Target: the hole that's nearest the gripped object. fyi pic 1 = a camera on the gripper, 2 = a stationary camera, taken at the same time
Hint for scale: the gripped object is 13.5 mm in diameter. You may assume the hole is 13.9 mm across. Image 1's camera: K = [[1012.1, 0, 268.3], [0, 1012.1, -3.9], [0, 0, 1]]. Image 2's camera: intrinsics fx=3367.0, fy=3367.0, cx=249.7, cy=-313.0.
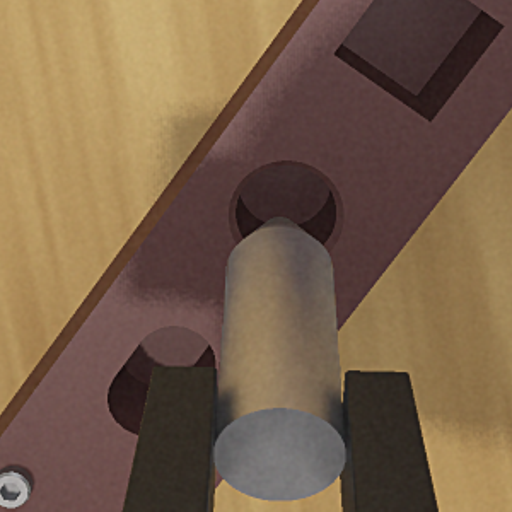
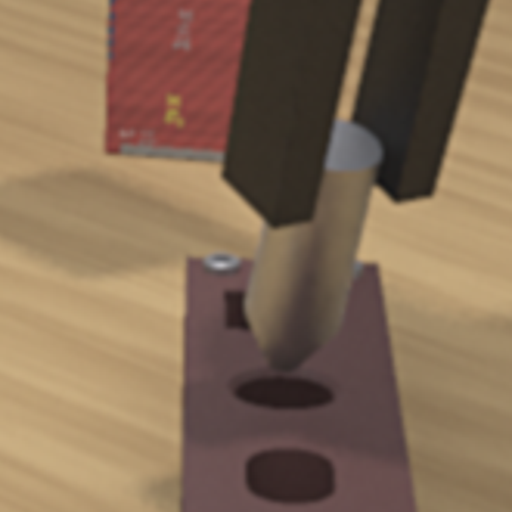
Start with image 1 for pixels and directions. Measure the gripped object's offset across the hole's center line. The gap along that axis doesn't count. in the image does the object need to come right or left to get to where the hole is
right
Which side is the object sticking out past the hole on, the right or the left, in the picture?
left
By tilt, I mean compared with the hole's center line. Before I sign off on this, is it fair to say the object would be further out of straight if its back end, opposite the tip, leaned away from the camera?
Yes
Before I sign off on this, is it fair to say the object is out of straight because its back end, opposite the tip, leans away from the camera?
Yes
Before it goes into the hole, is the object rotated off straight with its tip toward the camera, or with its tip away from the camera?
It's rotated with its tip toward the camera.
